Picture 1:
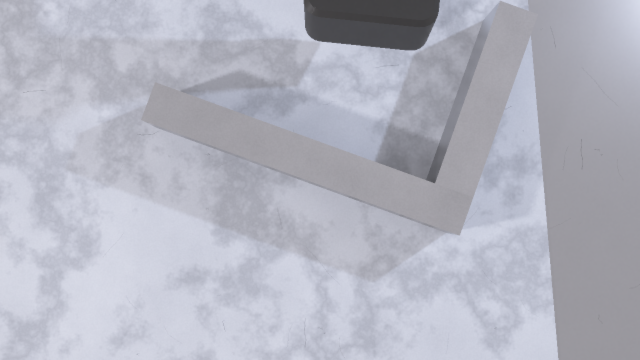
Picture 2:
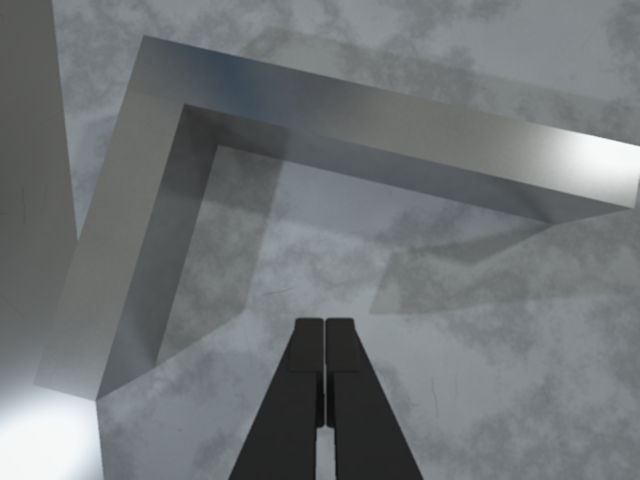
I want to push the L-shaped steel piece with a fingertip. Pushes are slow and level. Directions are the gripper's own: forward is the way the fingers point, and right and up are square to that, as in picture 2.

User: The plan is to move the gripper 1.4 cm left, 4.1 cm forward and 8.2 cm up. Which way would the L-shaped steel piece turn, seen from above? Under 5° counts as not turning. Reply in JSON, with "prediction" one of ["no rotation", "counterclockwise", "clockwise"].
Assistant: {"prediction": "counterclockwise"}
